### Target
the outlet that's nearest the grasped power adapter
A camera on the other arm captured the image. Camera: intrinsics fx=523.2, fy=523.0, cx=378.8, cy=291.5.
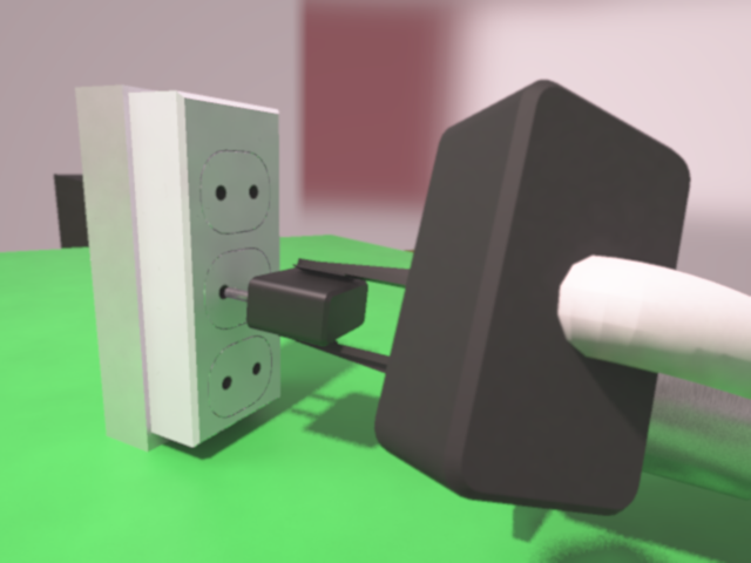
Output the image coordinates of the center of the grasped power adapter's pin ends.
[241, 288]
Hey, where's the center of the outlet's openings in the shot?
[240, 287]
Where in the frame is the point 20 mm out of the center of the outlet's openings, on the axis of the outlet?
[278, 294]
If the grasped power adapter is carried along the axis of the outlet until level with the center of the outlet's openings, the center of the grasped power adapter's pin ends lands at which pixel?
[239, 288]
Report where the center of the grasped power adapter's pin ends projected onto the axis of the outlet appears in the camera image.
[242, 288]
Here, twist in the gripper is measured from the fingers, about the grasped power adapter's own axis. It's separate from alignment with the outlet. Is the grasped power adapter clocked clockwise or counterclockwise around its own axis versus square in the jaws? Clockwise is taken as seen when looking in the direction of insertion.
Counterclockwise
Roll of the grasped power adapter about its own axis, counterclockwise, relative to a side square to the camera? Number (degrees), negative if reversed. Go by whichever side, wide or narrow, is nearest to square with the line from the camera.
16
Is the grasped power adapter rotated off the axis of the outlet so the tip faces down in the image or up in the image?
Up
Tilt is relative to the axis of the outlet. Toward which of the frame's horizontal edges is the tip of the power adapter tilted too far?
Toward the top edge
